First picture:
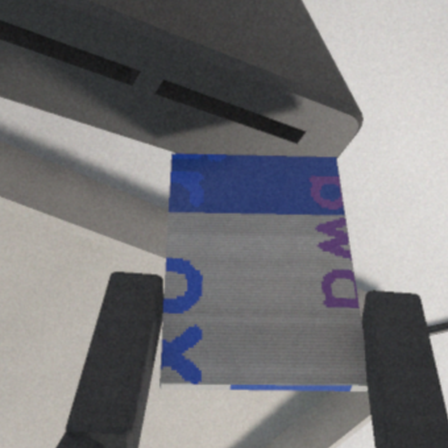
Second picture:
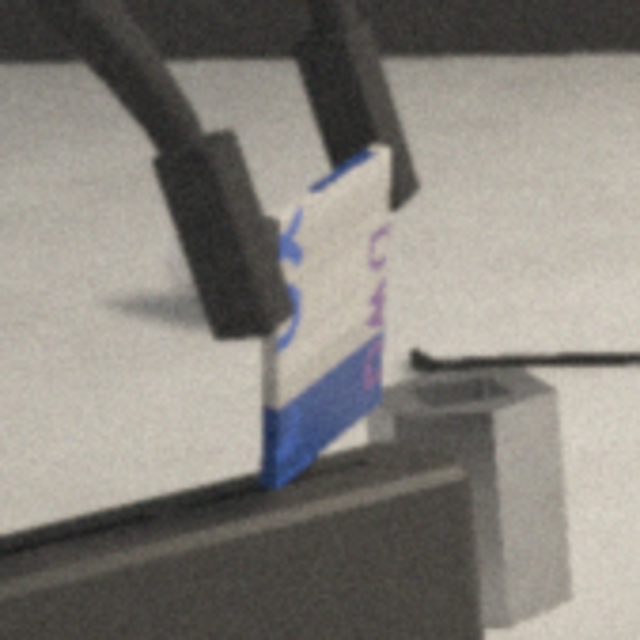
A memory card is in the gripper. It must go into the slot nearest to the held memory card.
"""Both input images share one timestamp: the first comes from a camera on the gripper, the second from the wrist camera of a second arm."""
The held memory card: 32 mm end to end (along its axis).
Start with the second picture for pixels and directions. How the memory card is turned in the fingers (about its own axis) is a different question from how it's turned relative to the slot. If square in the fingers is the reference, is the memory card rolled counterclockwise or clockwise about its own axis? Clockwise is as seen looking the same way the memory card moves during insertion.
clockwise

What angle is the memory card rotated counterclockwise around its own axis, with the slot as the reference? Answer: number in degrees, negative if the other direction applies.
28.2

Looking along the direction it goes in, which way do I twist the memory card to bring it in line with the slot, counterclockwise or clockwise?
Twist it 28.2° clockwise.

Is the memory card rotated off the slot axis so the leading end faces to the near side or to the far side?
far side

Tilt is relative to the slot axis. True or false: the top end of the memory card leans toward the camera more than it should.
True

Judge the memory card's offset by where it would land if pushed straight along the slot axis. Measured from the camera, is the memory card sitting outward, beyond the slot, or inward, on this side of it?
Inward

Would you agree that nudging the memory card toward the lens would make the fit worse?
Yes
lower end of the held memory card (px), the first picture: (253, 158)
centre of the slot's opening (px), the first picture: (233, 113)
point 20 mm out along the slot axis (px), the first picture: (263, 213)
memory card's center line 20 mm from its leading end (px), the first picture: (260, 288)
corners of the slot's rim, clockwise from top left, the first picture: (163, 79), (306, 131), (297, 144), (154, 93)
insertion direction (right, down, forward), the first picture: [-0.17, -0.55, 0.82]
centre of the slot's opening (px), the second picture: (275, 484)
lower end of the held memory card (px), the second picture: (322, 444)
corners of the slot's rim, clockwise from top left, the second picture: (174, 506), (360, 459), (373, 463), (186, 510)
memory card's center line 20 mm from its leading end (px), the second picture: (326, 282)
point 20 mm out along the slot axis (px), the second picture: (259, 311)
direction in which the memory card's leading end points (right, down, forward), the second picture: [-0.03, 0.91, 0.41]
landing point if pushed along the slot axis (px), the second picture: (326, 481)
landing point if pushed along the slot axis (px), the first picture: (248, 139)

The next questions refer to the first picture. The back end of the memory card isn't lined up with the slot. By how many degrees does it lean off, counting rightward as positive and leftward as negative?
-11.4°
